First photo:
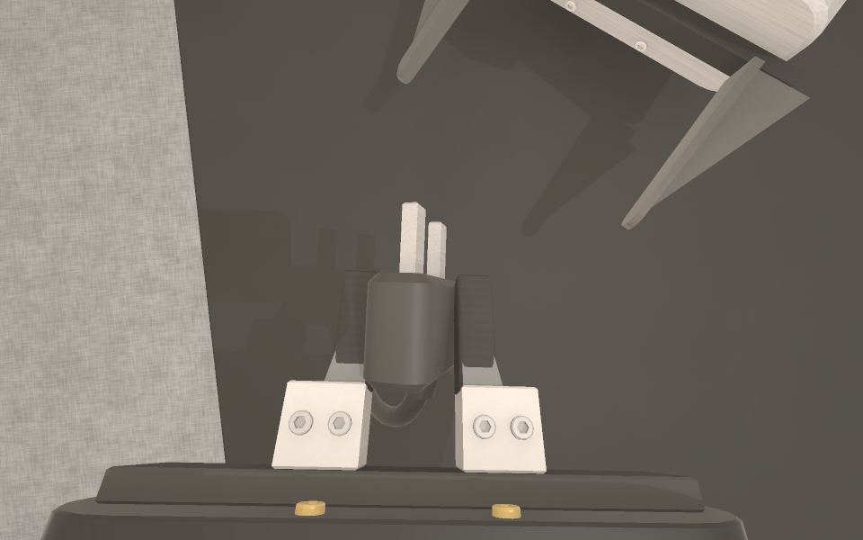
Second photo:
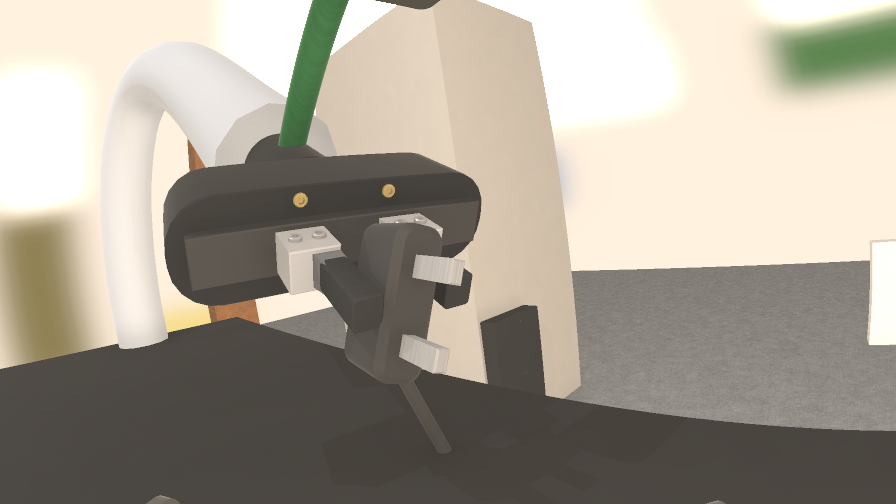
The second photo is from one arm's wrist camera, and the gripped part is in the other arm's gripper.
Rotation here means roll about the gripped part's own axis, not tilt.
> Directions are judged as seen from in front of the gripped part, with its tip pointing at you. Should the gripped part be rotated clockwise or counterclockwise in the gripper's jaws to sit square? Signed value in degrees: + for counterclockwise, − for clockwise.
19

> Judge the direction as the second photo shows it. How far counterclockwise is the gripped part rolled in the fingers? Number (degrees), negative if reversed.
-19

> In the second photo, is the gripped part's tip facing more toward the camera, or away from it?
Toward

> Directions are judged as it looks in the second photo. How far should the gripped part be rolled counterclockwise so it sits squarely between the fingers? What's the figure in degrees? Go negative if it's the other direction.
19
